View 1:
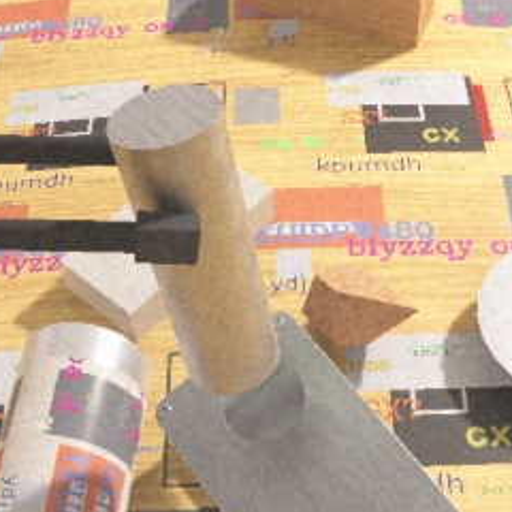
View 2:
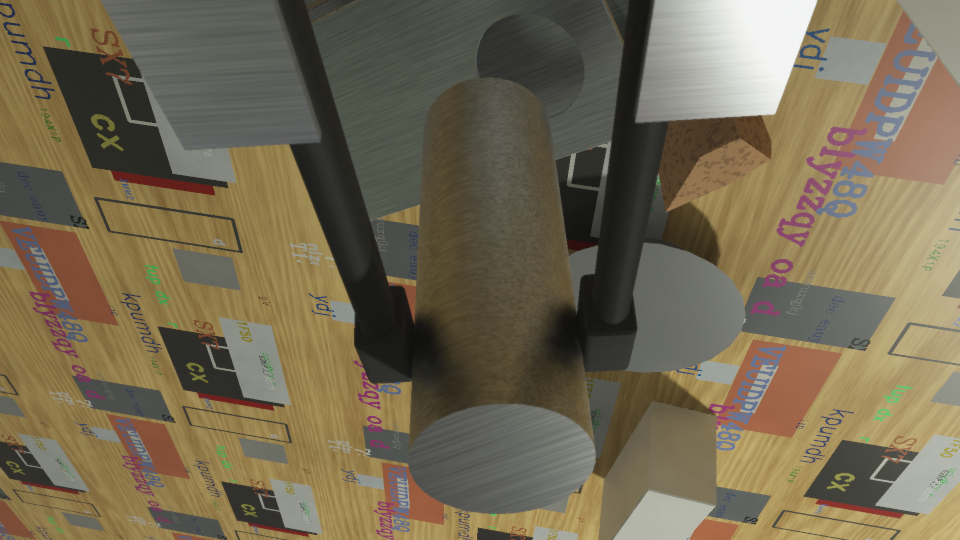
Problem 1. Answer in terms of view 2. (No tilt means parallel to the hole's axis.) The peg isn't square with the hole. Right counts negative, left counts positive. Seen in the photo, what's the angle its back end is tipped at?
-18°

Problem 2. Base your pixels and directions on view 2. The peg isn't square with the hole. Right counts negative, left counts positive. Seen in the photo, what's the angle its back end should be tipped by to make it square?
18°

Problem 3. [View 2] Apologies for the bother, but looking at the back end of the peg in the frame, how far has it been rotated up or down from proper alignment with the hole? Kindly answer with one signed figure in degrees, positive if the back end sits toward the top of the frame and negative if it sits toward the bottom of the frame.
-6°

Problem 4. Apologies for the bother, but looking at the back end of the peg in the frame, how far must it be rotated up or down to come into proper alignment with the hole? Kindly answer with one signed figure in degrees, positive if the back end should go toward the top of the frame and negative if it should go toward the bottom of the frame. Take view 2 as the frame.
+6°
